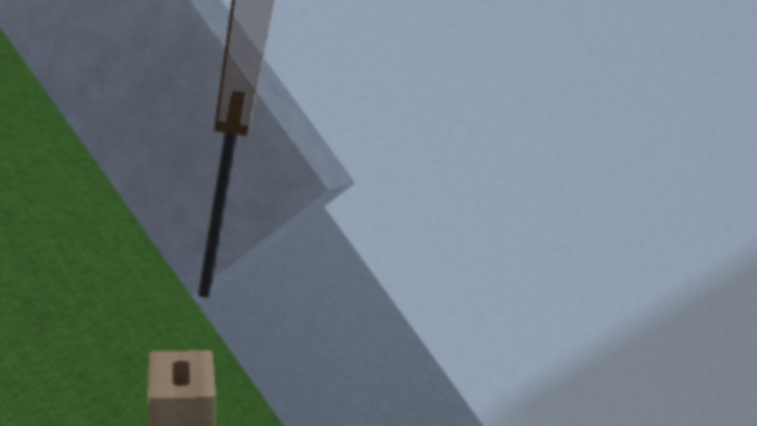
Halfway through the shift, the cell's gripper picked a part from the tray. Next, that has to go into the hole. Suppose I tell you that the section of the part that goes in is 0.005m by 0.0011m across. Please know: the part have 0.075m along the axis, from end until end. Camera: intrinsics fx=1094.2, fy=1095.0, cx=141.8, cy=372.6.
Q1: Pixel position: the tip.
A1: (205, 289)
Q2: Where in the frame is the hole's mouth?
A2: (181, 373)
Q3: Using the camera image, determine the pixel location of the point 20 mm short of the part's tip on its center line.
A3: (240, 78)
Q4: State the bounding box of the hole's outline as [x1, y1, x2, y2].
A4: [172, 360, 190, 386]
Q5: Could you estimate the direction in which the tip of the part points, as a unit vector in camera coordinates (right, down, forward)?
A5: [-0.14, 0.91, 0.39]
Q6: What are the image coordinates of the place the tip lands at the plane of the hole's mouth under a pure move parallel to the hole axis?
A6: (205, 381)
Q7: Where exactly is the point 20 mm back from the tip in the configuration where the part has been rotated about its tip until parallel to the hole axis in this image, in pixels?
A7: (204, 79)
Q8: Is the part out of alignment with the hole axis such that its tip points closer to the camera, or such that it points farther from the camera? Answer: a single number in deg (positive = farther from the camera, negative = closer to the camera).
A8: -4
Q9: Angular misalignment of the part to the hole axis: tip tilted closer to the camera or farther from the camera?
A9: closer
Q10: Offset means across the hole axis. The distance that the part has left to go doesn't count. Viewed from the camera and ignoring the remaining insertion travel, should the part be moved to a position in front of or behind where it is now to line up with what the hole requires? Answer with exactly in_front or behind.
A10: behind
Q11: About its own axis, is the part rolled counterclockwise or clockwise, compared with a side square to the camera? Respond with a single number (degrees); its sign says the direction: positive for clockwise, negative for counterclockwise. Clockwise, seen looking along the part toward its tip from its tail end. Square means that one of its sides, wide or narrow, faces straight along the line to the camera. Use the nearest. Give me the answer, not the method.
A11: +2
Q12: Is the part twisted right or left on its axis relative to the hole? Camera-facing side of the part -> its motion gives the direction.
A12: left
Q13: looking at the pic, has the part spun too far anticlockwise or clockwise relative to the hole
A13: clockwise
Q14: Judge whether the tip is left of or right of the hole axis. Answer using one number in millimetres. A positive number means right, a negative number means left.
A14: +2.4
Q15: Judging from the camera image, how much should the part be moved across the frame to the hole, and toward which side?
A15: 2.4 mm toward the left
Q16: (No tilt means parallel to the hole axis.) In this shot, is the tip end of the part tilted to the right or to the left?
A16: It's tilted to the left.
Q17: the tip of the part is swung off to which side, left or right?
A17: left
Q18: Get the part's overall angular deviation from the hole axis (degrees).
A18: 10 degrees
